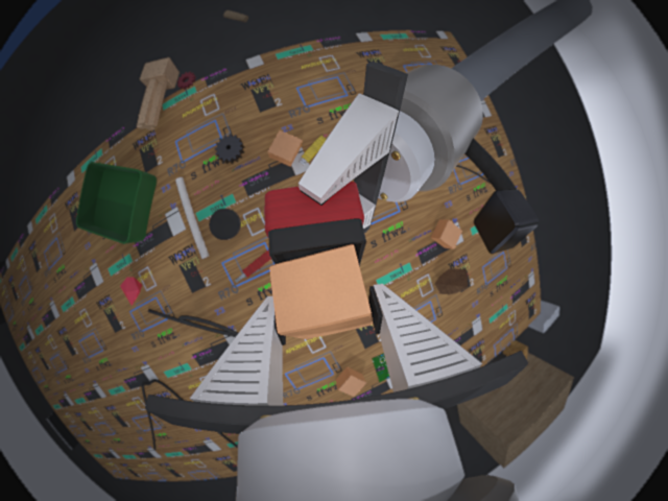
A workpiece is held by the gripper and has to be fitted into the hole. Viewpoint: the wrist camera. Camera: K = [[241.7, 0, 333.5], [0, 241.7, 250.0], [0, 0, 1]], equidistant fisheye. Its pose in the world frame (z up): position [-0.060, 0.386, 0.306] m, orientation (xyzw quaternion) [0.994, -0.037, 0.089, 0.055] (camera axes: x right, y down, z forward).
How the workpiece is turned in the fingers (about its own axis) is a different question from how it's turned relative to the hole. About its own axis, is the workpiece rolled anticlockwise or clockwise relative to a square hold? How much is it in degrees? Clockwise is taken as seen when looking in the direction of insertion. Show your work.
Across its leading end, its midline runs from [286, 277] to [355, 259]
Square in the fingers, that would run from [284, 275] to [355, 262]
So it's rolled about 11° anticlockwise
Final answer: 11 degrees anticlockwise
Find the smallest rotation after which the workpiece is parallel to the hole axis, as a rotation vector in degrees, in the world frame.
[2, -1, -2]
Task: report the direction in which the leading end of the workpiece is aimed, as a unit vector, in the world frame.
[-0.05, 0.84, -0.54]
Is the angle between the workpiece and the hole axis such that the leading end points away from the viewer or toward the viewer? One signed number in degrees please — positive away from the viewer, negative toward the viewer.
1
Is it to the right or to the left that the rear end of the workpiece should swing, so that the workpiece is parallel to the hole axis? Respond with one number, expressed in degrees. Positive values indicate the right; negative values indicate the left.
-3
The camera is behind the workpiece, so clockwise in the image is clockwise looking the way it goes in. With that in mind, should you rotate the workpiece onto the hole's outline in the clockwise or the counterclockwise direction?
Rotate it in the clockwise direction.
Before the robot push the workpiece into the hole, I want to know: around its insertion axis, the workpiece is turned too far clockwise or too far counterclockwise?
Too far counterclockwise
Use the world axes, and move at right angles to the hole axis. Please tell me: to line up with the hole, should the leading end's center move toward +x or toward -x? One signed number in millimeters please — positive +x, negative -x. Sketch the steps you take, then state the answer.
Move to the right ≈ 0.3 mm, along [0.99, 0.06, 0.10]
Move away from the viewer ≈ 5.2 mm, along [0.12, -0.51, -0.85]
x: 0.3 × 0.99 + 5.2 × 0.12 = 0.9 mm
Final answer: 0.9
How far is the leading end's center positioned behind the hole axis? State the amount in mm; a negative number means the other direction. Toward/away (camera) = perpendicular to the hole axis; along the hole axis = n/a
-5.2
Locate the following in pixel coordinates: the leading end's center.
[320, 269]
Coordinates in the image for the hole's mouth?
[320, 264]
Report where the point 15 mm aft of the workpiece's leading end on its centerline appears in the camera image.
[327, 304]
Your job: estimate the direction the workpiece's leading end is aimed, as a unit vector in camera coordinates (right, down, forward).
[-0.20, -0.88, 0.42]
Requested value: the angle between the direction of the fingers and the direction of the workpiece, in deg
28
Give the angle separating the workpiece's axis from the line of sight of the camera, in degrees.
69
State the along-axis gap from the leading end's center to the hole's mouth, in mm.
3.8
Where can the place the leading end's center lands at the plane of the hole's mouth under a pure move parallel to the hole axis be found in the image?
[318, 260]
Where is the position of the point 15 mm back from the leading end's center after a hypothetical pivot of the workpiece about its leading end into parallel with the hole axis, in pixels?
[325, 304]
